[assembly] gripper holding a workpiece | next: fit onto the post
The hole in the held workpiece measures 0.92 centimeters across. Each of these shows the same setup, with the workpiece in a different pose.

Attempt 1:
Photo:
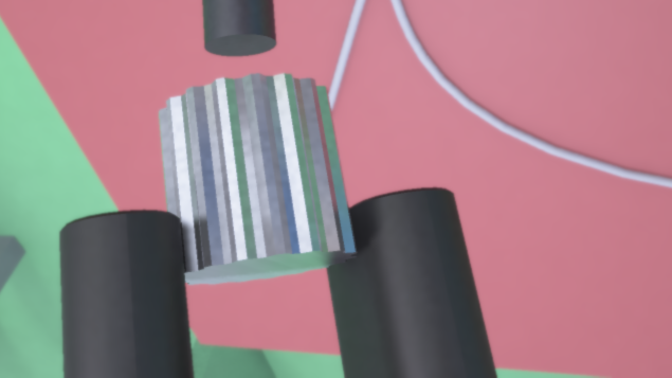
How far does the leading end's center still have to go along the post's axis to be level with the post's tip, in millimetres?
8 mm

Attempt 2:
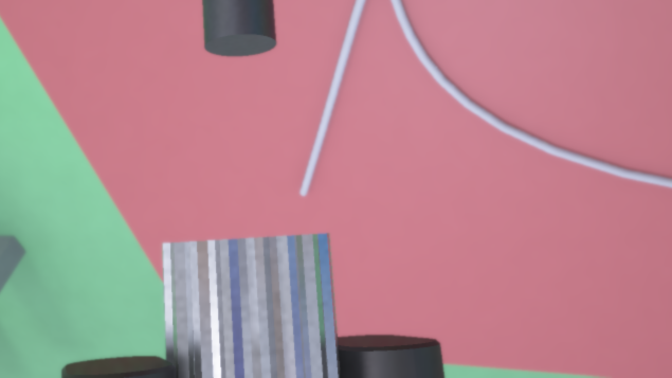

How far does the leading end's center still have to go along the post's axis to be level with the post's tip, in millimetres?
23 mm

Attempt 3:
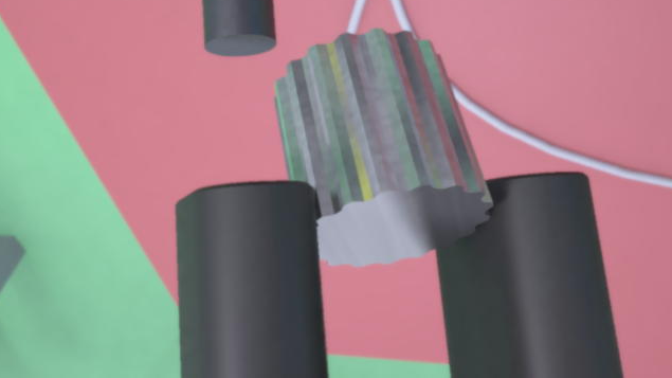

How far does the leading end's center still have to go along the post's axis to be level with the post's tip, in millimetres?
6 mm

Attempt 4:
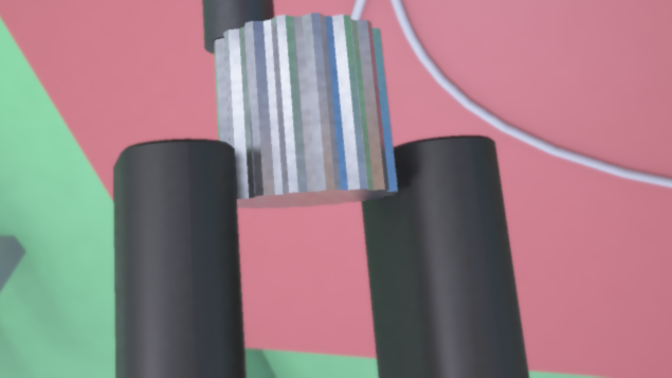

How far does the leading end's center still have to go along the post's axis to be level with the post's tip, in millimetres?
0 mm

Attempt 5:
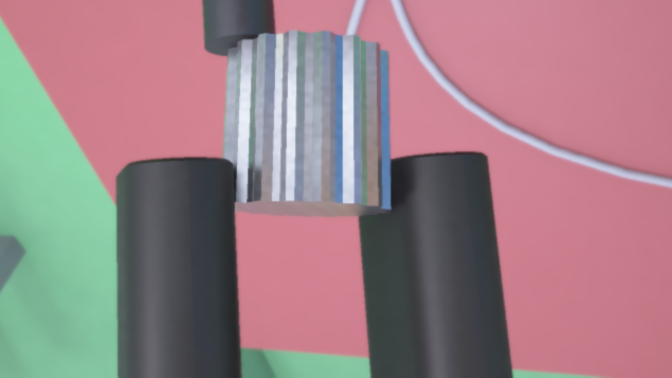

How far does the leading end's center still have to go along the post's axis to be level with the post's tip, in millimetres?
1 mm

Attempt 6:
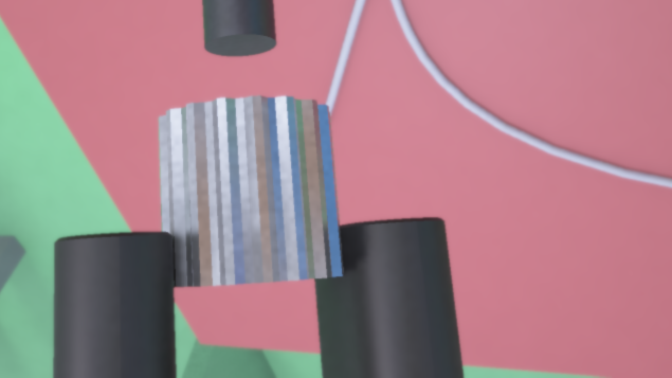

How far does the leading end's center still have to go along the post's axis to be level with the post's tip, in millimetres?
9 mm
